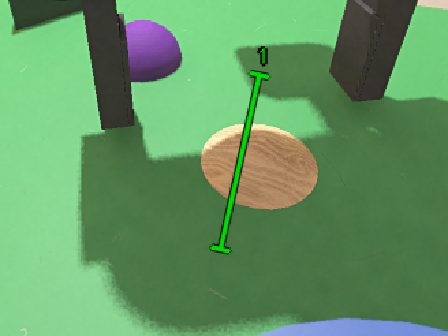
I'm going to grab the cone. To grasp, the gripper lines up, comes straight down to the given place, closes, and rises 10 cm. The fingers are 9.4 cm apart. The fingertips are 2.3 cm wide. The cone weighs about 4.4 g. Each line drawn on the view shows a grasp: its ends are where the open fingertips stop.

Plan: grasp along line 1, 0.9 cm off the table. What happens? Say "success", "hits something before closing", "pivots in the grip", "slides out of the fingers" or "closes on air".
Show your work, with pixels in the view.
Open fingertips: [220, 249] and [259, 75]
Way in: clear.
The fingers overlap it by 0.4 cm from their tips.
They meet a corner or a slope.
That's too steep for friction to hold.
Answer: slides out of the fingers
